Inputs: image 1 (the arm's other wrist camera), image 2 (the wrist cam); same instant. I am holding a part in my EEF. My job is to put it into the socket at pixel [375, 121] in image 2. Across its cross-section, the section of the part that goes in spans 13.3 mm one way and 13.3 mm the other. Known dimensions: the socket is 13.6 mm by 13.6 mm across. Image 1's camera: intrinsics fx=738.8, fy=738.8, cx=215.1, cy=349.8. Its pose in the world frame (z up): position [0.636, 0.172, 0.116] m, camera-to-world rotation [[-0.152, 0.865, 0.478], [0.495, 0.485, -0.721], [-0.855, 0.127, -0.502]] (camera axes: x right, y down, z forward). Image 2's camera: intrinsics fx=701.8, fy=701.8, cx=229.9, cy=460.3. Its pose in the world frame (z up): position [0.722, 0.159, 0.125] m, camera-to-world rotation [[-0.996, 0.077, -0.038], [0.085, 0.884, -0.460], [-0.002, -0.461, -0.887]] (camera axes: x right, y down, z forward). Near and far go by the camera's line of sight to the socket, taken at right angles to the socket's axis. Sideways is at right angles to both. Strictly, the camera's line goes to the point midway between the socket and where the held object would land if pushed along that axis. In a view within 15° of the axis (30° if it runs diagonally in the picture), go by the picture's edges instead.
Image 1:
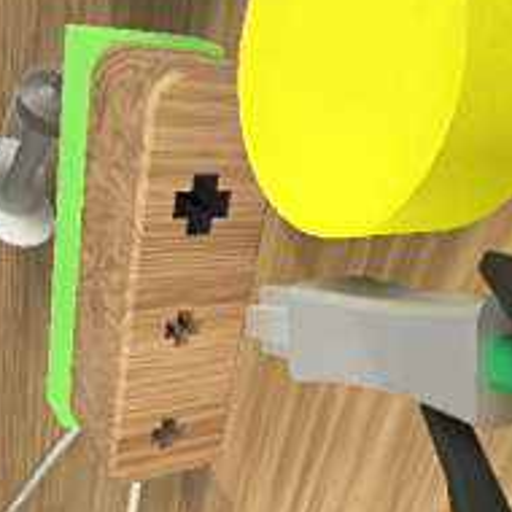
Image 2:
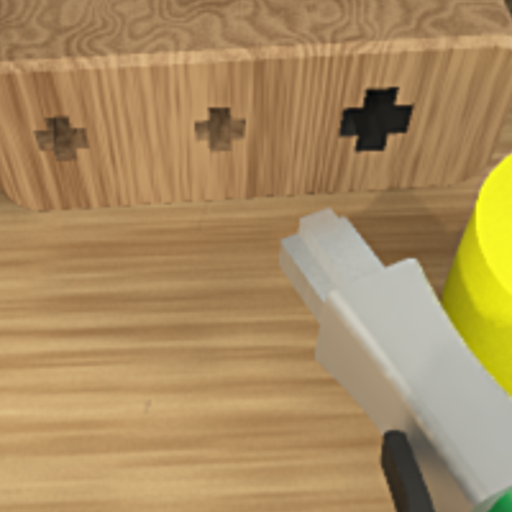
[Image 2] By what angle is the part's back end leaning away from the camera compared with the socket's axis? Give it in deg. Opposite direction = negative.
7
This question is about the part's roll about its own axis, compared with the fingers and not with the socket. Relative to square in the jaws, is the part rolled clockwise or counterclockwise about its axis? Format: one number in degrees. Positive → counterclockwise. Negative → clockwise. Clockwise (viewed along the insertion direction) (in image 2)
0
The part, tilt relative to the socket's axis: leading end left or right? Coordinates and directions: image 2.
left
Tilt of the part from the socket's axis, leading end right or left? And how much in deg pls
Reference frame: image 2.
20 degrees left
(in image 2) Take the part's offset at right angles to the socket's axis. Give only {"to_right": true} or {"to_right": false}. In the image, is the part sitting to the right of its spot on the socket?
{"to_right": false}
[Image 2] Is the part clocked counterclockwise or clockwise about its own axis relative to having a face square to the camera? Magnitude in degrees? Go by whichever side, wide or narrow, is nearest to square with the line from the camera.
30 degrees clockwise
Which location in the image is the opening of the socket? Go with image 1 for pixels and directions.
(202, 204)
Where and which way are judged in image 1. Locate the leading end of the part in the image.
(271, 317)
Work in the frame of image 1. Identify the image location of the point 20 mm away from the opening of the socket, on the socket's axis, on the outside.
(252, 240)
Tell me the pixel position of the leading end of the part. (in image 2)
(310, 239)
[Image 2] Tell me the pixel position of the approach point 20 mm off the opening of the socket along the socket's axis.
(395, 194)
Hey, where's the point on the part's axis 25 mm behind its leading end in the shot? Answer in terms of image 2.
(383, 339)
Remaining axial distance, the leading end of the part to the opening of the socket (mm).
24 mm
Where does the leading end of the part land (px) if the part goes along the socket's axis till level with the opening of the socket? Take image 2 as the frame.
(293, 149)
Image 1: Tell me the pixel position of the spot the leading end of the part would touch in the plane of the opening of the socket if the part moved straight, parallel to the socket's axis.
(213, 269)
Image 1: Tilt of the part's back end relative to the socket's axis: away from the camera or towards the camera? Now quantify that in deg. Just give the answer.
12 degrees towards
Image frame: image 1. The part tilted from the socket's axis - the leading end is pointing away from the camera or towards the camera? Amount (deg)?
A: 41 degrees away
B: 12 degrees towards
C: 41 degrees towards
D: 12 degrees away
D
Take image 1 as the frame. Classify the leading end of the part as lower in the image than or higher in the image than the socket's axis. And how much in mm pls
10 mm lower
